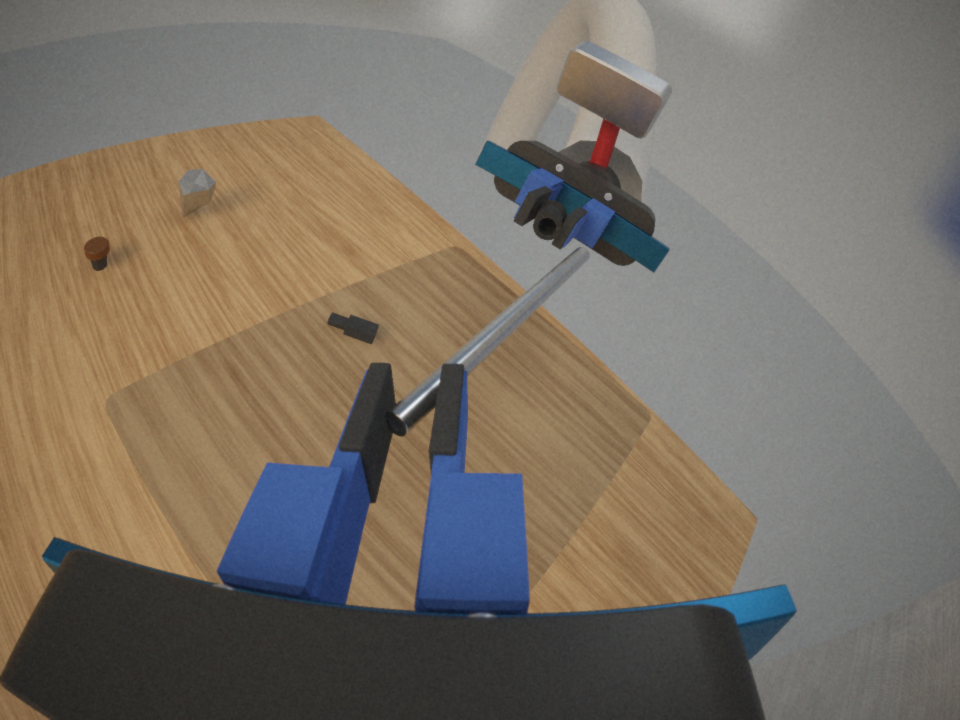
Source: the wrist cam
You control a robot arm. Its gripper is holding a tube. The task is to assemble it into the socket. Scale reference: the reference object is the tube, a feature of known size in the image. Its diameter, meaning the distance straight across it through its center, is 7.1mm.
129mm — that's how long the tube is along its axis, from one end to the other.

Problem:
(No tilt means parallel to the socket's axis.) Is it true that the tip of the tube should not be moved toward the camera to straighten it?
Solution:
Yes
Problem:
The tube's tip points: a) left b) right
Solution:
b
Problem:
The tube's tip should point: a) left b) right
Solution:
a
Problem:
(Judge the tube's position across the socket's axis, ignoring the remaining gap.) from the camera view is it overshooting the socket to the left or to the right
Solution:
to the right
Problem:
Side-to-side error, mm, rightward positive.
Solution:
17.5 mm
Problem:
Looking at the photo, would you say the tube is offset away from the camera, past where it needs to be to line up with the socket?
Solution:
Yes
